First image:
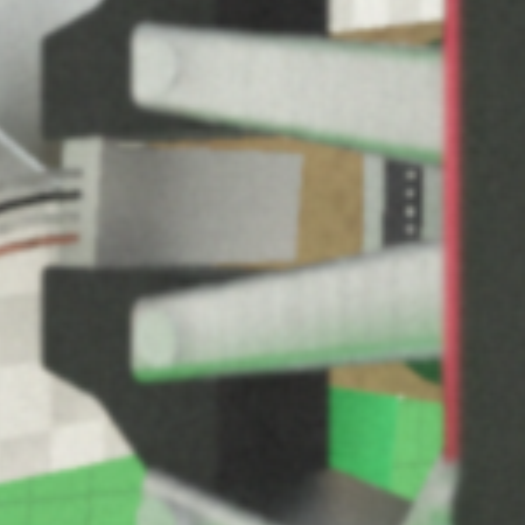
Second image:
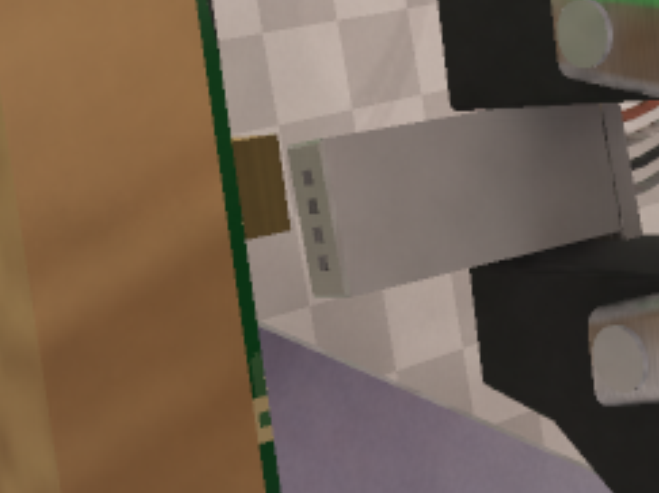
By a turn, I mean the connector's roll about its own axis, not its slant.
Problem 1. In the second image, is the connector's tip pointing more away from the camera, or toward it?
Toward

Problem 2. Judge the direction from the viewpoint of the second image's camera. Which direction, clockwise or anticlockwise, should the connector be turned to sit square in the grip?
Clockwise

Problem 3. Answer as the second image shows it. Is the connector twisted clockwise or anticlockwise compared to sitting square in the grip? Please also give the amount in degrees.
Anticlockwise, 5°

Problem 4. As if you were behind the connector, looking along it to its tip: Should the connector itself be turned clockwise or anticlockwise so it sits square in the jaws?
Anticlockwise
